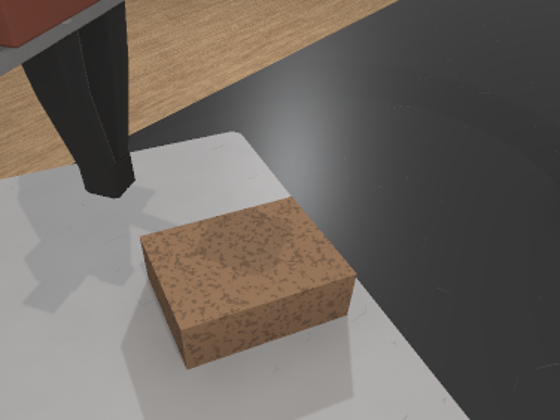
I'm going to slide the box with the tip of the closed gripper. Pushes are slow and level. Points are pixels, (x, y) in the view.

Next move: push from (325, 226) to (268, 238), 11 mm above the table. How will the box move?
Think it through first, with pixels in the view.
In the view, it goes mostly left.
The center of mass is at (243, 275). Projected to the push's height, it's at (243, 284).
The push's line passes above the center of mass.
Pushing left, above the center of mass, turns it counterclockwise.
Answer: It slides, and turns counterclockwise by about 15° (seen from above).
